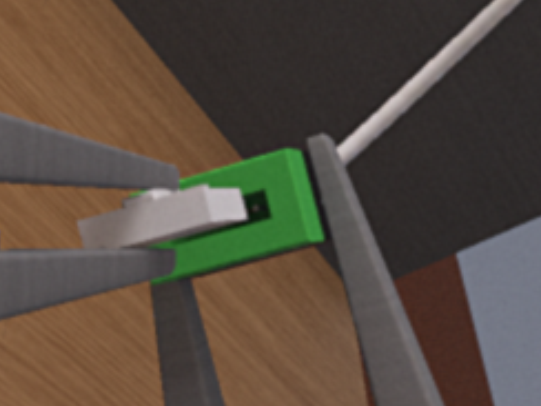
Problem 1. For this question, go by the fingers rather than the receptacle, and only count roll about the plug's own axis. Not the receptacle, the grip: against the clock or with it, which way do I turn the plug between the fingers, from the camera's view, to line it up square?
with
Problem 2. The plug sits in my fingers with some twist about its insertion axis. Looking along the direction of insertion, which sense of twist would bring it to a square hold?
Clockwise
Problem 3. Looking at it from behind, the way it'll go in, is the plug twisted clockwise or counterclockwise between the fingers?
counterclockwise
